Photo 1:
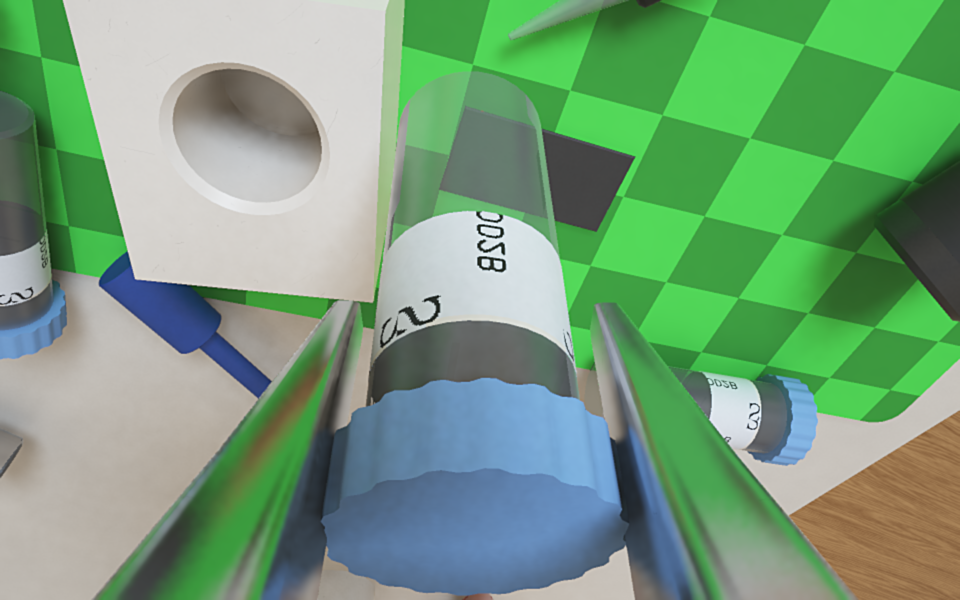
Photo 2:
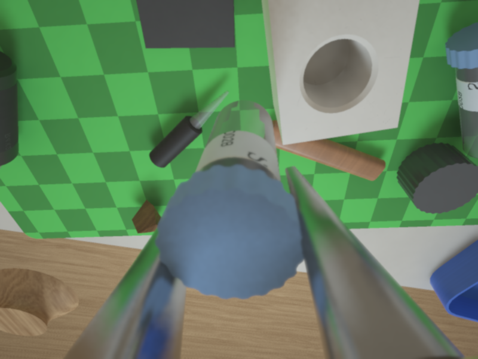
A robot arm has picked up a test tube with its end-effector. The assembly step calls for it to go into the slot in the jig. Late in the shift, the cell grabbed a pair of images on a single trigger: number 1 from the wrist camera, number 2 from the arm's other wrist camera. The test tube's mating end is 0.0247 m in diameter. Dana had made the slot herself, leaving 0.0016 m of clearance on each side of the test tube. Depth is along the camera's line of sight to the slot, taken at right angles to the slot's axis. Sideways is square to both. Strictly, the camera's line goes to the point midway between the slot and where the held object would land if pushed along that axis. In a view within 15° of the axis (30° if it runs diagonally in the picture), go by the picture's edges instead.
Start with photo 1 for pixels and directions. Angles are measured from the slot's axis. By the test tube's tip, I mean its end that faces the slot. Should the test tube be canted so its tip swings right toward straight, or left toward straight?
Right

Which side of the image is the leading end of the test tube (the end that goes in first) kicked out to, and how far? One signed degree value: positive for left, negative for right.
3°

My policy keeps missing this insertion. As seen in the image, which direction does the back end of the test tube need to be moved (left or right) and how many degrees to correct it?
Left, 3 degrees

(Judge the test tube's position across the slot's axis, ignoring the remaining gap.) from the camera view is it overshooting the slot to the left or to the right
to the right

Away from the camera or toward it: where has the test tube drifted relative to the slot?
Toward it

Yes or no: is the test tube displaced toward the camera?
Yes

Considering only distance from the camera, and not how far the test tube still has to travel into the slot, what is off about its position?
It is too close to the camera

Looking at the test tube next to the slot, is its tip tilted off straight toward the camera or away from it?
Its tip is tilted off toward the camera.

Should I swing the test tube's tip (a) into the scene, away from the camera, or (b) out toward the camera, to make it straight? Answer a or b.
a
